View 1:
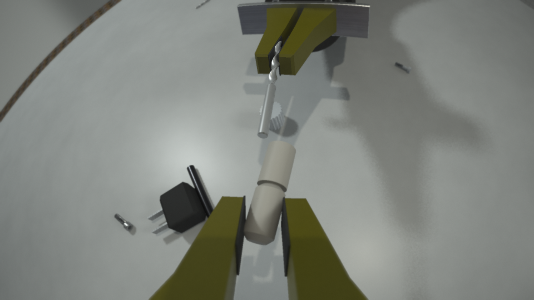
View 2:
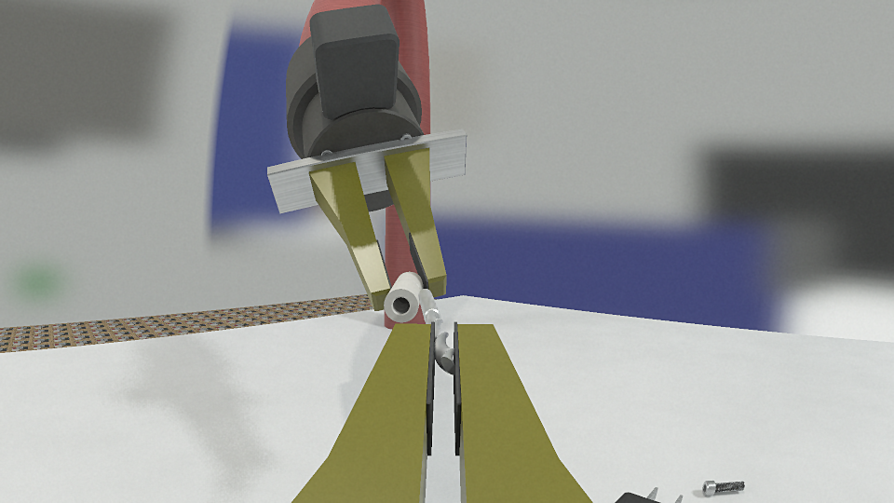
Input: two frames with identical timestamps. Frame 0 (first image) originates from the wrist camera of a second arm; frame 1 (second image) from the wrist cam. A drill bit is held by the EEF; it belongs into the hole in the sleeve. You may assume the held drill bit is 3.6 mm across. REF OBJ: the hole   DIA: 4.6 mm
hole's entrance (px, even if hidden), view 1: (282, 148)
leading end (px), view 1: (262, 136)
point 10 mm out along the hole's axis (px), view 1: (288, 124)
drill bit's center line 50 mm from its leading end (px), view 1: (278, 45)
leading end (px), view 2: (424, 295)
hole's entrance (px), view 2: (401, 305)
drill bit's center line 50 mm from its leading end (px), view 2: (447, 362)
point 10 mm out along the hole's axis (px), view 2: (397, 315)
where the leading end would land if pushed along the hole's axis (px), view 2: (425, 293)
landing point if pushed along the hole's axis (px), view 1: (261, 140)
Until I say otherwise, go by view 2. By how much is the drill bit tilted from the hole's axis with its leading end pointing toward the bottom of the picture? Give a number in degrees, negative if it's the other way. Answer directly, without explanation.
0.1
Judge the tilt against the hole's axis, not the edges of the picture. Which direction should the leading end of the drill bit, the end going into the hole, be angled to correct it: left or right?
right
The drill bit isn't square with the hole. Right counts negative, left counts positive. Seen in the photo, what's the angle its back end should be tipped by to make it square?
6.5°
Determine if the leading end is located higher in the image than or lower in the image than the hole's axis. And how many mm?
higher, 3.4 mm
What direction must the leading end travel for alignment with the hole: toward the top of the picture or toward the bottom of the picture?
down
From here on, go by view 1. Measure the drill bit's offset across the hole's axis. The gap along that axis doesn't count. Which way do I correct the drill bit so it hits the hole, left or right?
right
